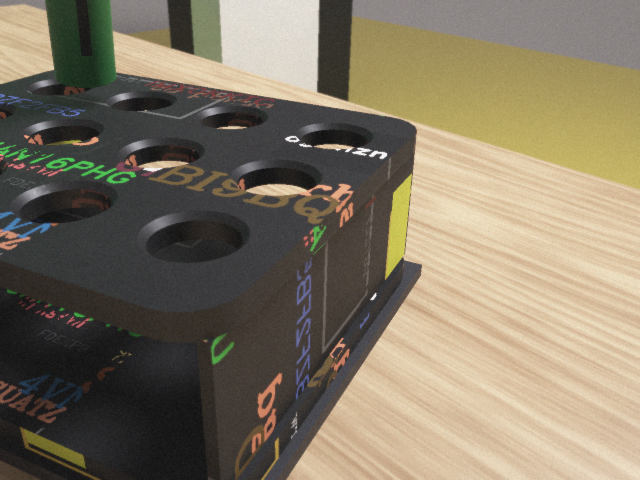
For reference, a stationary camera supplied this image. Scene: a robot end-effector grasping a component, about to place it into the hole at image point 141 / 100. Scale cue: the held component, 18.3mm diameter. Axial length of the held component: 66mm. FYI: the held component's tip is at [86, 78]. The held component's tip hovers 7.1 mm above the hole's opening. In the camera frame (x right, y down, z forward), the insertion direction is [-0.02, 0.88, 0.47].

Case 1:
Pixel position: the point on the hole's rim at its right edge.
[171, 98]
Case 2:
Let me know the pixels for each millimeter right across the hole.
3.2
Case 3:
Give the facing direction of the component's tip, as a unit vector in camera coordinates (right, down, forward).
[-0.09, 0.83, 0.55]
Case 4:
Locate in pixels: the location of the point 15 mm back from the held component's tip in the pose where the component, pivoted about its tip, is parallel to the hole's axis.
[79, 29]
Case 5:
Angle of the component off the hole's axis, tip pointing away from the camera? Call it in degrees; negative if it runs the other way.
+6
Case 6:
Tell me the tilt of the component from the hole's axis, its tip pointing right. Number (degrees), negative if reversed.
-2
